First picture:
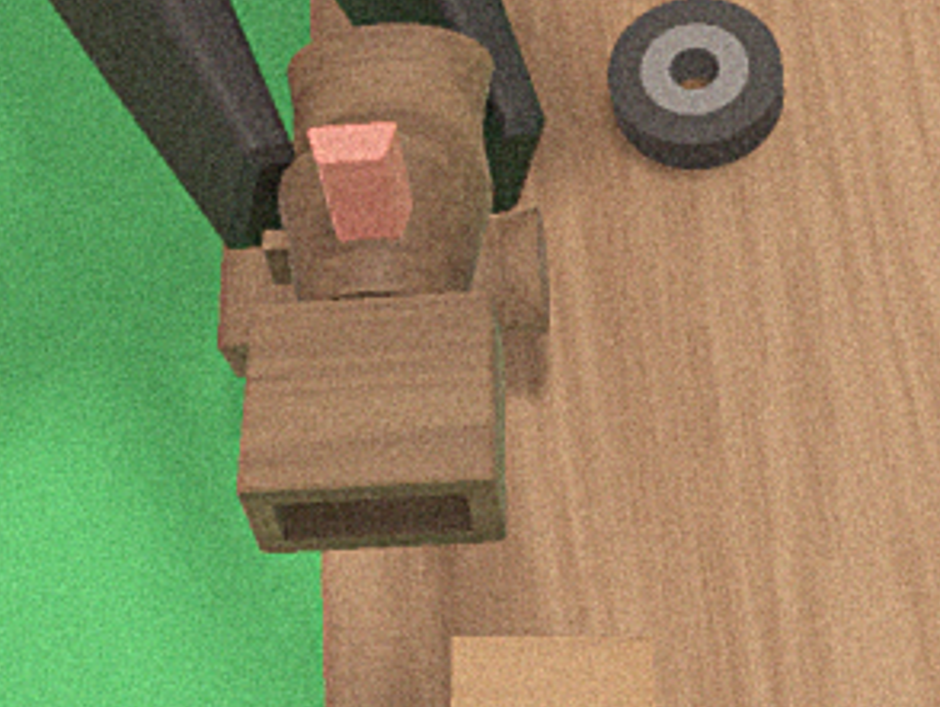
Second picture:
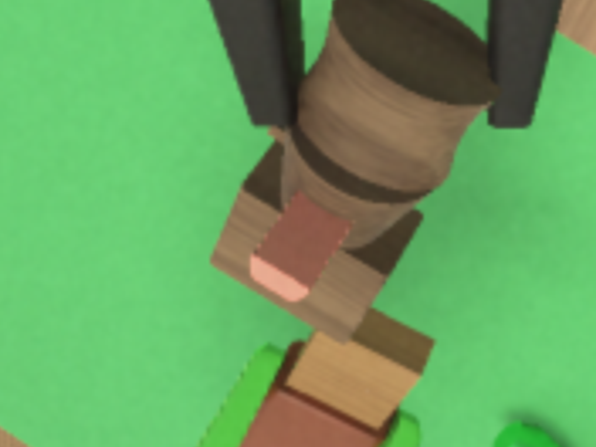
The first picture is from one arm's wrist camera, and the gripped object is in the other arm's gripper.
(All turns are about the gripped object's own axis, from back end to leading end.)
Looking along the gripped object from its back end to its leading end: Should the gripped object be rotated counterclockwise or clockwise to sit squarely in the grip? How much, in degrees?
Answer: 23 deg counterclockwise
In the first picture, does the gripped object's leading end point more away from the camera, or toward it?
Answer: Toward
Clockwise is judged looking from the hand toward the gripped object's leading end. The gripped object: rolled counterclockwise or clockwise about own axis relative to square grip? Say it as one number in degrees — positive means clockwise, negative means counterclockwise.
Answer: 23
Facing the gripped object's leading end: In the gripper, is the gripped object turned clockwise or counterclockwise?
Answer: Counterclockwise
